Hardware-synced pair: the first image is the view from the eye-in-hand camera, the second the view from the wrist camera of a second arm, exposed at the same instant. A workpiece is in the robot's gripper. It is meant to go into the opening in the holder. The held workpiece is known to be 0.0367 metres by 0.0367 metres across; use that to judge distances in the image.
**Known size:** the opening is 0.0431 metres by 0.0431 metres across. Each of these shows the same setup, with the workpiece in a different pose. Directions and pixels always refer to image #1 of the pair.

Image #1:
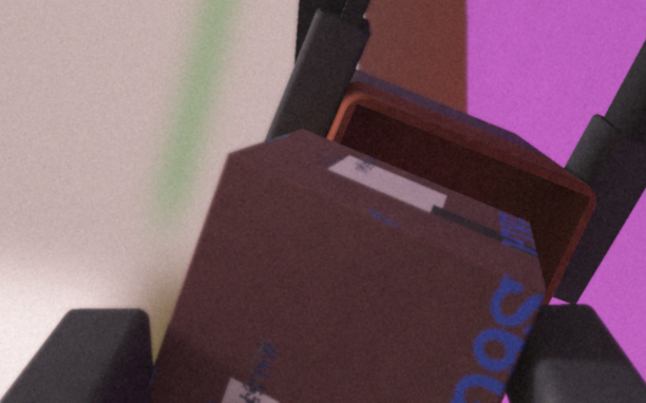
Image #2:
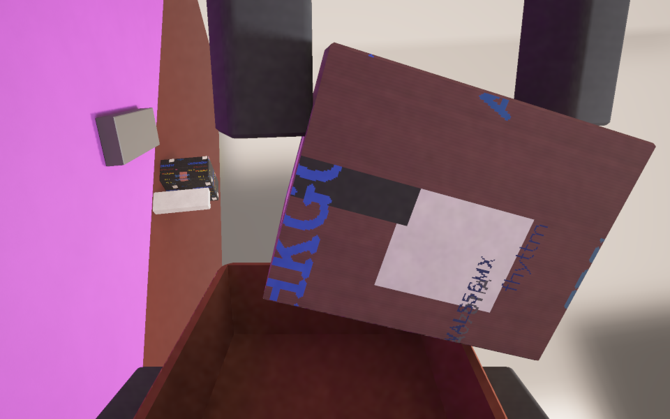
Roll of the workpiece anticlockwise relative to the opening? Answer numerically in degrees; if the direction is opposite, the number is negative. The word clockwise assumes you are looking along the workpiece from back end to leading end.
2
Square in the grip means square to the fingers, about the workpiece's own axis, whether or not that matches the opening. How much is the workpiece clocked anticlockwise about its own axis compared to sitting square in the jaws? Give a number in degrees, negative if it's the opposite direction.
-21
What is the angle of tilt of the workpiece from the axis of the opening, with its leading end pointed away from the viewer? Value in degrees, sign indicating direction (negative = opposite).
10
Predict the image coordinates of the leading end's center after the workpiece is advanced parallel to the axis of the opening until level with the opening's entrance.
[365, 256]

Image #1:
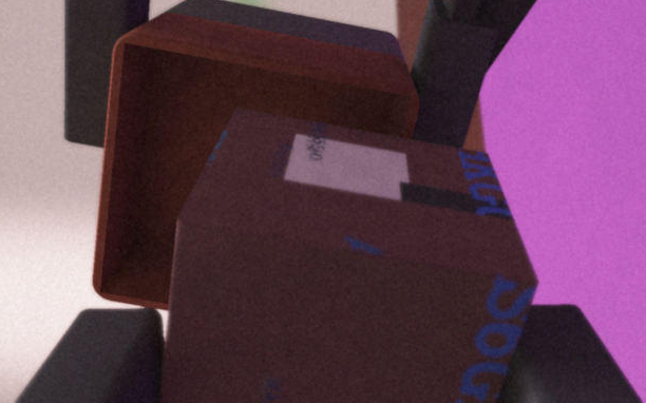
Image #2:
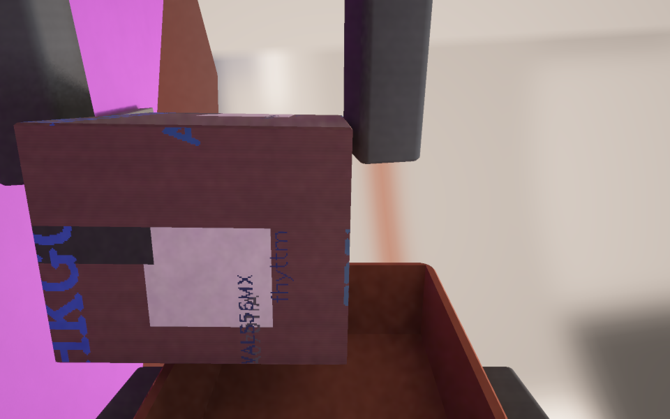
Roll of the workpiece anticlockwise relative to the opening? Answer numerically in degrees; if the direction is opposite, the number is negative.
1
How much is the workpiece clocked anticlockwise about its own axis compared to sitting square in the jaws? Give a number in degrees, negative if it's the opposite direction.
-11
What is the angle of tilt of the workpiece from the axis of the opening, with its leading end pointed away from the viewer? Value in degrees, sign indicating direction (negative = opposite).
-4
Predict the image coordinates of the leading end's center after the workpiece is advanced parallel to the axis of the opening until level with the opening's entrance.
[340, 224]
